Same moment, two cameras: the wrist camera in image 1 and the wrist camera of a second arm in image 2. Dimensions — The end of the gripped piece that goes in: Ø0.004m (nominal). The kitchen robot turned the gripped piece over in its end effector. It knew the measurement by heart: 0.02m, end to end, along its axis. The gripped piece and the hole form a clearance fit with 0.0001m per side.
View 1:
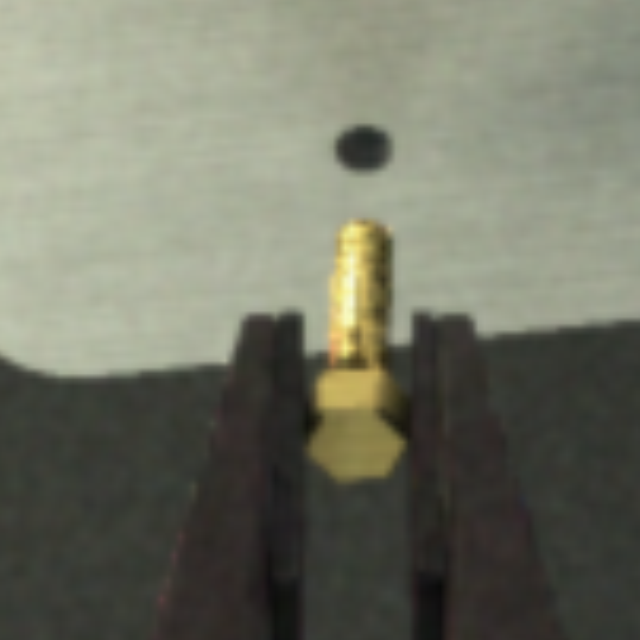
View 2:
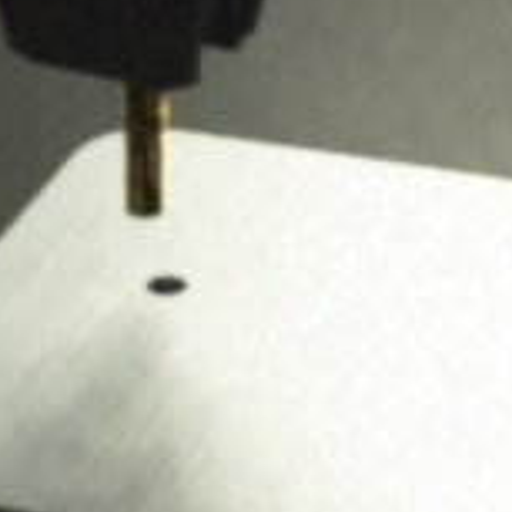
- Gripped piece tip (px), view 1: [364, 240]
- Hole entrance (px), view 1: [364, 149]
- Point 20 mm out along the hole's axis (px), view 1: [364, 337]
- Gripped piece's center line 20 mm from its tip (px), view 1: [355, 442]
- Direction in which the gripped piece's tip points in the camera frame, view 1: [0.03, -0.64, 0.77]
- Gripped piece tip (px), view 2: [144, 211]
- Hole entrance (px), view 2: [167, 285]
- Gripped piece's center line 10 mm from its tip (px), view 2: [144, 113]
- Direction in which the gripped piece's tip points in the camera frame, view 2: [-0.01, 0.87, 0.48]
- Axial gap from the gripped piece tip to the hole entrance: 7.4 mm
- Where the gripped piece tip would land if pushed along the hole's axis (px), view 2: [146, 280]
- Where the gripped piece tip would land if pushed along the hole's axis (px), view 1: [364, 174]
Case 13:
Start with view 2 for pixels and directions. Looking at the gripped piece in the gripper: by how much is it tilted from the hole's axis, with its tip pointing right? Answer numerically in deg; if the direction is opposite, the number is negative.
-1
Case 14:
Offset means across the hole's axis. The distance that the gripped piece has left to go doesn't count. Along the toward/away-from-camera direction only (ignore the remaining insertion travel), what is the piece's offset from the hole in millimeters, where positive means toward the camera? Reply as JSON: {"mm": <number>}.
{"mm": -1.1}
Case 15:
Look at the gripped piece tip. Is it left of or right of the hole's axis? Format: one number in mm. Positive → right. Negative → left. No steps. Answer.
-2.0
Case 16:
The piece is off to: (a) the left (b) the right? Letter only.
a
